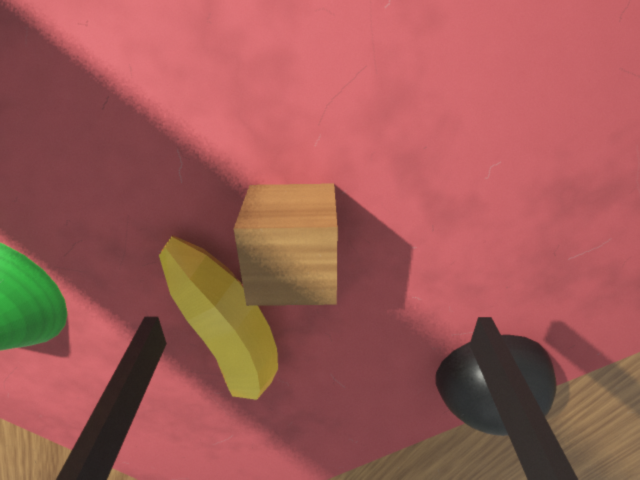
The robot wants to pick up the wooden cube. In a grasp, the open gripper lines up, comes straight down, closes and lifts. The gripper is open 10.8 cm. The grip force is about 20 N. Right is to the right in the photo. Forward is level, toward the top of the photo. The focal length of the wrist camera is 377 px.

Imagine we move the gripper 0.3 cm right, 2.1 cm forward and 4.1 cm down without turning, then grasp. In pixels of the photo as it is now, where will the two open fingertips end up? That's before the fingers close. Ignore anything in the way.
(193, 216) and (457, 217)

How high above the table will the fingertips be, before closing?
1.9 cm

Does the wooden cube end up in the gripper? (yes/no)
yes
